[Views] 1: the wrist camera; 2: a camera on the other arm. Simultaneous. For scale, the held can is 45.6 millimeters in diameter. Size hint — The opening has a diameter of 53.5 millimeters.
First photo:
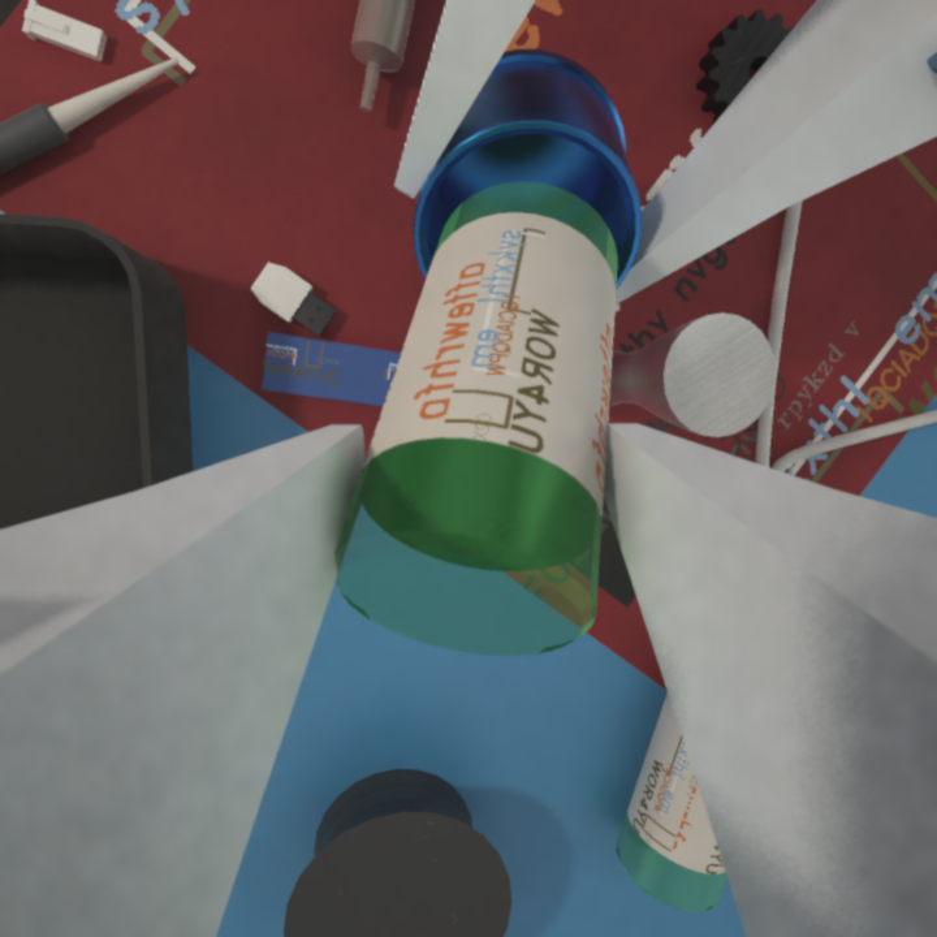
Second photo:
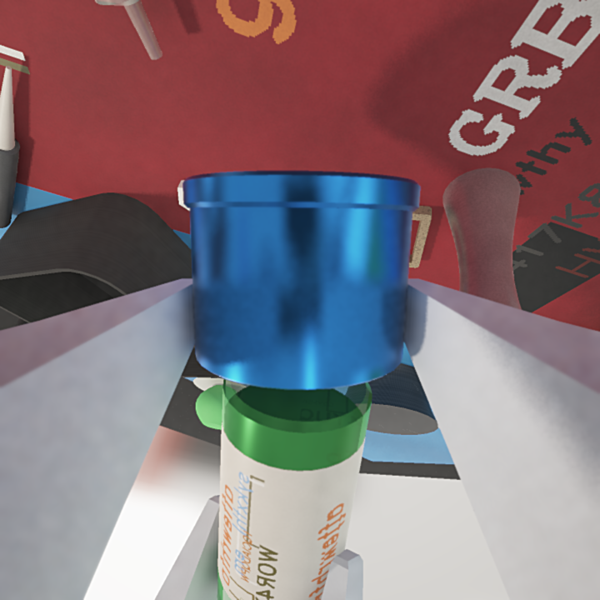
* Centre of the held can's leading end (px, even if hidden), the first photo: (526, 262)
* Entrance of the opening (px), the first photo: (526, 242)
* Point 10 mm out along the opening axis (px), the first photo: (527, 262)
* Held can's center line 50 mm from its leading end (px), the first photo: (498, 407)
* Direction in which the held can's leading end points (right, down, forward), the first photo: [0.17, -0.80, 0.57]
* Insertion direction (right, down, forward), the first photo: [0.02, -0.76, 0.65]
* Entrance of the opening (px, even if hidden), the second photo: (299, 347)
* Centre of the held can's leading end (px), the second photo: (298, 378)
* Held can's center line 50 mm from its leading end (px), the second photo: (285, 501)
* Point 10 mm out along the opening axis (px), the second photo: (299, 379)
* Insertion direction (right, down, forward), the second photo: [0.01, -0.98, -0.20]
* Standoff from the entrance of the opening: 9.7 mm
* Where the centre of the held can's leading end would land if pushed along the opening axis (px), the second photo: (299, 347)
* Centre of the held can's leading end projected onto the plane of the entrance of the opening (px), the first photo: (525, 242)

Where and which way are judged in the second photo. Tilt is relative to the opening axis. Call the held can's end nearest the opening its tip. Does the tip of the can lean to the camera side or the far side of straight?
It leans to the camera side, by 9.1°.

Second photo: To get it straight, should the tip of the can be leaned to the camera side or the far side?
Lean it 9.1° to the far side.

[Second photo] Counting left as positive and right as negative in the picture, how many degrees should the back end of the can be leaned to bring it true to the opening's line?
-4.5°

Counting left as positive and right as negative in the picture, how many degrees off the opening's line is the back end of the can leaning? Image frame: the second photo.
4.5°

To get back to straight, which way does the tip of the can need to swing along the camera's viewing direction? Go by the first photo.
Away from the camera

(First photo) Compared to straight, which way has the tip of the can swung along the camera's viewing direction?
Toward the camera
